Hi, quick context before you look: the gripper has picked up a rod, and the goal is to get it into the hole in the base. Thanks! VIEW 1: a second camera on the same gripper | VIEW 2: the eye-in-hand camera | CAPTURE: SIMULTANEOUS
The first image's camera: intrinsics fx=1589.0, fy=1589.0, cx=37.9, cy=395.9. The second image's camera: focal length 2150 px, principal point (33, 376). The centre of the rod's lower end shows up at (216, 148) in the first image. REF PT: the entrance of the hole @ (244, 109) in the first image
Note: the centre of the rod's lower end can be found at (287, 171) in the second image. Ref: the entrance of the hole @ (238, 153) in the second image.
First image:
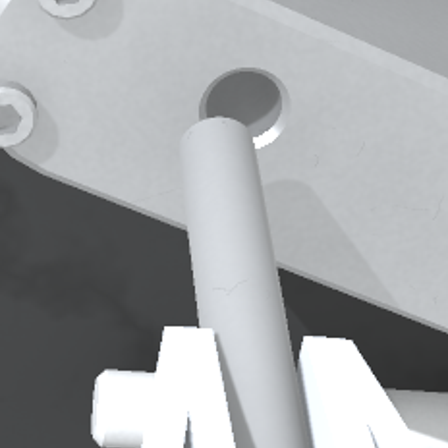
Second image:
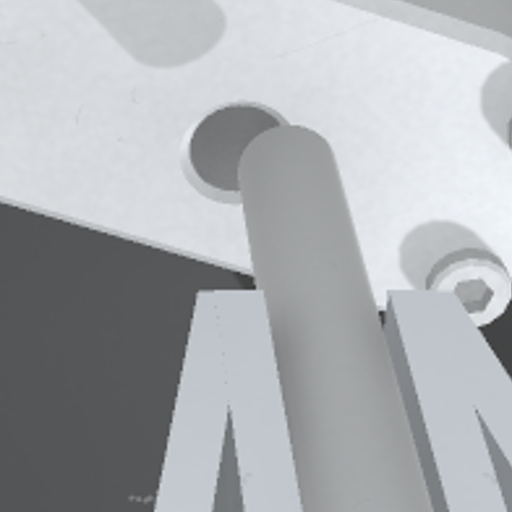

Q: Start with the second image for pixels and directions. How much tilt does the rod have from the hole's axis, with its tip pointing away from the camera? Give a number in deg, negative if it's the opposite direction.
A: 8
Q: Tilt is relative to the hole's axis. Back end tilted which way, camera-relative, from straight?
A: Toward the camera.
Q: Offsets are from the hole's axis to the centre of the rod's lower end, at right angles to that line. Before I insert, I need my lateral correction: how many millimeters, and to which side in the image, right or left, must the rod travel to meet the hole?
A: 3.3 mm, left
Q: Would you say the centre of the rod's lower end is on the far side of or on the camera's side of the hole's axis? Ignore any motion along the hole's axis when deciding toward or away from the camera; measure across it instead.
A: camera's side
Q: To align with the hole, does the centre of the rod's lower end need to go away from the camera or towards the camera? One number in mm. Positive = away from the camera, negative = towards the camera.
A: 0.9
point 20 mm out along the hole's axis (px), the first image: (268, 213)
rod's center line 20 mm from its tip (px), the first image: (237, 286)
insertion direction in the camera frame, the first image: [0.00, -0.60, 0.80]
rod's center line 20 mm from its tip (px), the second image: (312, 284)
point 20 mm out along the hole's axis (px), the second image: (261, 296)
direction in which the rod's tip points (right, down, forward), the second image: [0.02, -0.45, 0.89]
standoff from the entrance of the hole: 5.6 mm
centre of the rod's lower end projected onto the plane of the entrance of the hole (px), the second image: (280, 135)
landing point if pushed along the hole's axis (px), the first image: (211, 122)
